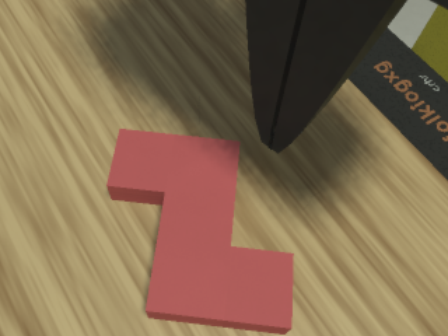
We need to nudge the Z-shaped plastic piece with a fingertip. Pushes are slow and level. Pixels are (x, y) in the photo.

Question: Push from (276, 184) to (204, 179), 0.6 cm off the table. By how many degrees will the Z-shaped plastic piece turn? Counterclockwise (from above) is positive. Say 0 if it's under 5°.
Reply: 22
